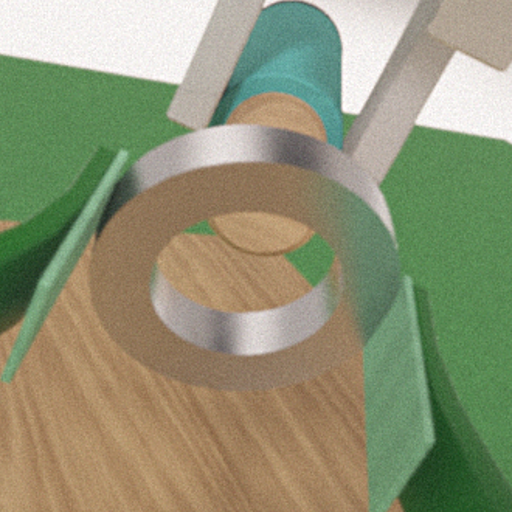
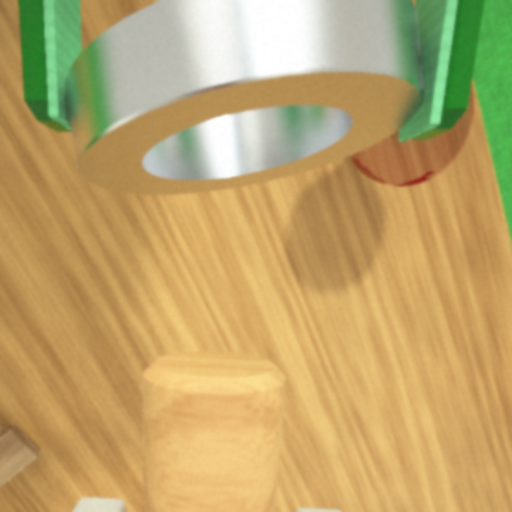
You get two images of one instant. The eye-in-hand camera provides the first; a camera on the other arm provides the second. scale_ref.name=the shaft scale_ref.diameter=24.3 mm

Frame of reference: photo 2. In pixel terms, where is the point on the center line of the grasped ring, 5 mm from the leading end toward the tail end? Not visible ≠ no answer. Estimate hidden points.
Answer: (240, 110)
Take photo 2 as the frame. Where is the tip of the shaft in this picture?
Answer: (214, 363)
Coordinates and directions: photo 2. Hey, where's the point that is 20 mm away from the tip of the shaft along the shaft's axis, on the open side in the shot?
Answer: (219, 238)
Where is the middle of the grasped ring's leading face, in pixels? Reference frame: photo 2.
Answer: (245, 148)
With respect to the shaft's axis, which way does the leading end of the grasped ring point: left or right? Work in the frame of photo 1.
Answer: left
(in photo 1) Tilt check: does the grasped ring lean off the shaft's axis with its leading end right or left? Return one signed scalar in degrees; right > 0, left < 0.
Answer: -8
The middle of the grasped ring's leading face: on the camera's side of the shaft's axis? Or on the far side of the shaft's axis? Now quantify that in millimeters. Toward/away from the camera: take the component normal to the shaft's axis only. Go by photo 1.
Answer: camera's side, 7.5 mm
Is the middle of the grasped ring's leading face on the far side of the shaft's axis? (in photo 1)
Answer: no
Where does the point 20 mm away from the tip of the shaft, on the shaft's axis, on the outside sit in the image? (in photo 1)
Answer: (253, 253)
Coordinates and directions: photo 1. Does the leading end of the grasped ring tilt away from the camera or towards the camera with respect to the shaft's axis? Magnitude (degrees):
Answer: towards, 12°
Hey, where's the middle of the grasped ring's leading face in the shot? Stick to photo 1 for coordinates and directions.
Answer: (246, 247)
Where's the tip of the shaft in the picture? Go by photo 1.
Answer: (262, 206)
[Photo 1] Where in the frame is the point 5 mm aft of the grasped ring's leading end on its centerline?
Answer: (247, 268)
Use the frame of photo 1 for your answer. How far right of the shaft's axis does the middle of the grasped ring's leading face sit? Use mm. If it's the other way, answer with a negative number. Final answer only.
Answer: -1.4
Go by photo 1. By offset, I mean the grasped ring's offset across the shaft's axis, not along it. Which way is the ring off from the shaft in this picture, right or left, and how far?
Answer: Left, 1.4 mm
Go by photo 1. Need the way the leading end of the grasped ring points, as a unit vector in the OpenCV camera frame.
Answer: [-0.10, -0.61, 0.79]
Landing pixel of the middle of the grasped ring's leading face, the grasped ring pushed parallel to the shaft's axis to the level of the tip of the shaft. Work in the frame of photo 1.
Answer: (262, 171)
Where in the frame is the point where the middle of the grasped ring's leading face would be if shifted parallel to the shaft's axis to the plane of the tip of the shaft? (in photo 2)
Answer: (234, 373)
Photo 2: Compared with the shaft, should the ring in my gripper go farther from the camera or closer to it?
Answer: It should go farther from the camera.
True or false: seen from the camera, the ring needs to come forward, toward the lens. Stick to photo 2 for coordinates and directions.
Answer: False
